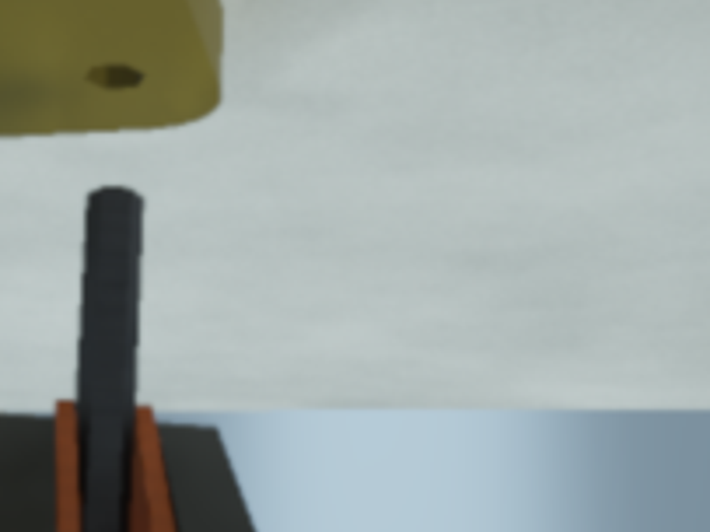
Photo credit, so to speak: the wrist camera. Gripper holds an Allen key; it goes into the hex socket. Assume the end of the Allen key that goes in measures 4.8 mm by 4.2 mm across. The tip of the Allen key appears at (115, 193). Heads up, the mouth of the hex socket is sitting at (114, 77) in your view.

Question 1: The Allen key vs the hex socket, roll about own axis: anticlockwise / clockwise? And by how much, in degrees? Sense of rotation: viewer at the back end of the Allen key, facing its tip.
Hard to tell from this view: probably between 42° clockwise and 14° clockwise. I'd look again from closer, or from another side.
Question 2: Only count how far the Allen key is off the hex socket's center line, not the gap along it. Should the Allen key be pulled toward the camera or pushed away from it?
pushed
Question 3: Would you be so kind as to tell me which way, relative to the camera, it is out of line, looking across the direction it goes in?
Toward the camera
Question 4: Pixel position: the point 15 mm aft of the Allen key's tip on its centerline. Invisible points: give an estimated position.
(106, 376)
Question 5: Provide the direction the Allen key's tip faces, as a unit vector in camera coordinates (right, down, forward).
[0.06, -0.95, 0.30]
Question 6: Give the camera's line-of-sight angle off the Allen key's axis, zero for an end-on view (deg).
71
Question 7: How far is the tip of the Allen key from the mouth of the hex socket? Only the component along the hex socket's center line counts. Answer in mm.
11 mm
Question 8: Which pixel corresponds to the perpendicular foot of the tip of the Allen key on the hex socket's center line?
(108, 199)
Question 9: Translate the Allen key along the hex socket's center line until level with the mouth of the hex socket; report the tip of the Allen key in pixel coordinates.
(121, 69)
